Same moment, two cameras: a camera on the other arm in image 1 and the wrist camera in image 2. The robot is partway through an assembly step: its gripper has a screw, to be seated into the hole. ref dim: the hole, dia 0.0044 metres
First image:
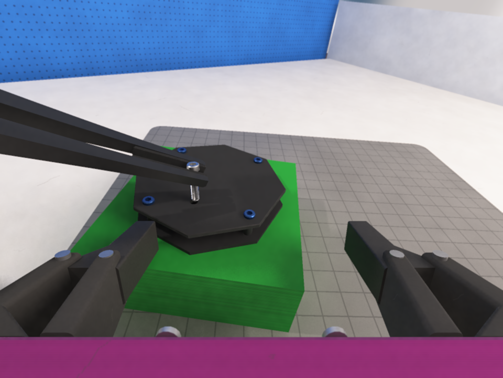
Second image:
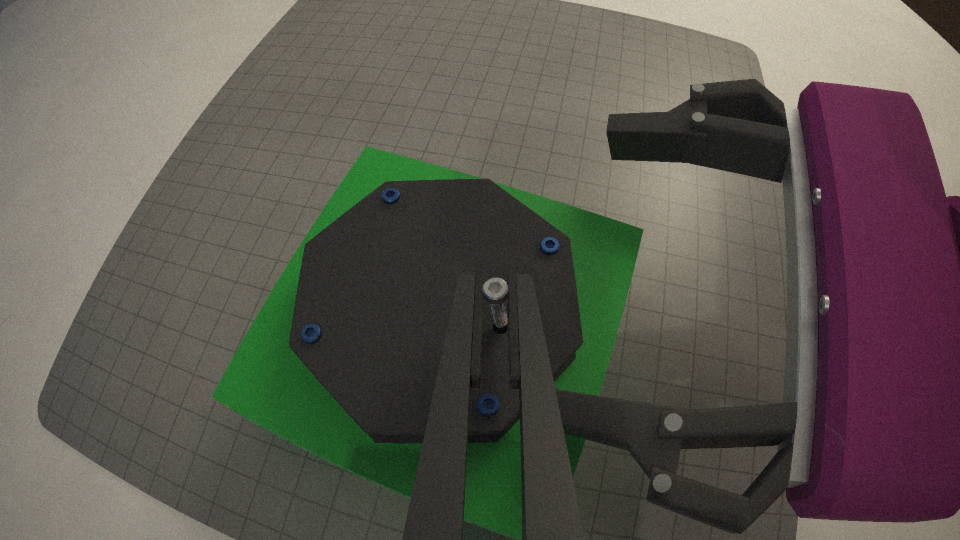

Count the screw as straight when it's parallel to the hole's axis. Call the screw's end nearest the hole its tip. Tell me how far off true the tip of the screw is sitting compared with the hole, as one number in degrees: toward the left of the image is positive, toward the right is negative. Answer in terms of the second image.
-6°
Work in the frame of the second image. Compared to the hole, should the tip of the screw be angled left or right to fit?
Left.
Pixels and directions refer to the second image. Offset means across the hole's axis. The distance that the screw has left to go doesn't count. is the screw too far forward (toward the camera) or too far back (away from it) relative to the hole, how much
too far back, 0.9 mm
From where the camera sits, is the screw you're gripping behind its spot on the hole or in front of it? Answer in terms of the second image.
Behind
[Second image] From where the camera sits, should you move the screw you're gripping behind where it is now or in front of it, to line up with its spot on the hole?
In front
